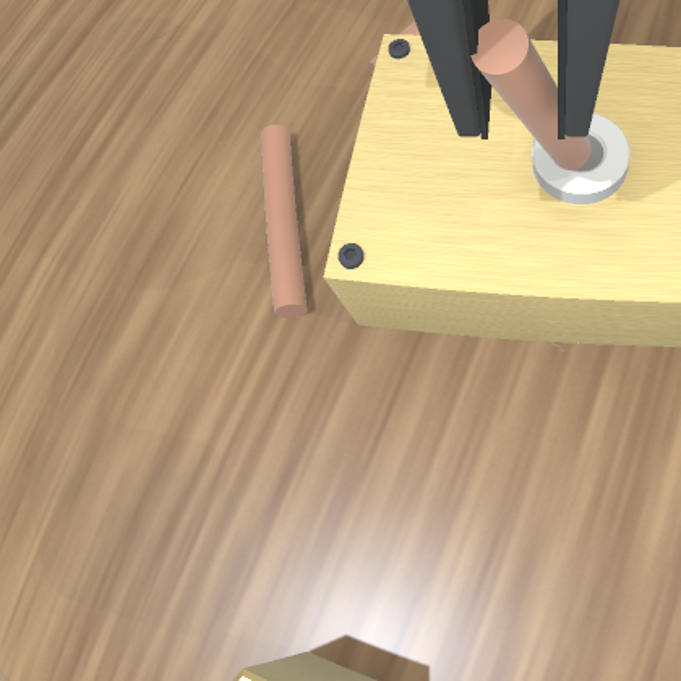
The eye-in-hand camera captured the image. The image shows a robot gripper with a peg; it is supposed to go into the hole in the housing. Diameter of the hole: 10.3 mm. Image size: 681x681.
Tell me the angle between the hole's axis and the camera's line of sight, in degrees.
33

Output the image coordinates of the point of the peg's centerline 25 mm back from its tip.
(546, 115)

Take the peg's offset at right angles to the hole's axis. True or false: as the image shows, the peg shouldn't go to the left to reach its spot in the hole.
True

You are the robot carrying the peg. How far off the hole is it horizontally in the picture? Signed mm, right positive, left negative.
-2.2 mm

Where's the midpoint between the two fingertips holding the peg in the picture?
(524, 99)

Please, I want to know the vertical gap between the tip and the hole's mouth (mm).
5.8

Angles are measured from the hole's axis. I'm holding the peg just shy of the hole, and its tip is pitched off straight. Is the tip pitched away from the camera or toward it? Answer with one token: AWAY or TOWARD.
AWAY

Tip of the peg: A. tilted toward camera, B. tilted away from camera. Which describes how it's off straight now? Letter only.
B

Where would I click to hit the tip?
(571, 150)

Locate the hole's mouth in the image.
(581, 150)

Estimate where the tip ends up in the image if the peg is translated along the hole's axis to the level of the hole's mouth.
(570, 164)

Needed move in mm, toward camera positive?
-3.9 mm

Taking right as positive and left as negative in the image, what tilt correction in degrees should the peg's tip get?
-11°

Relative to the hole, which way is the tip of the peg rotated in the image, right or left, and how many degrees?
Right, 11 degrees

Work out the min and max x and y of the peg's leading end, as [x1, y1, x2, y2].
[551, 131, 590, 170]

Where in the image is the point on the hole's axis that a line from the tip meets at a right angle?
(581, 136)
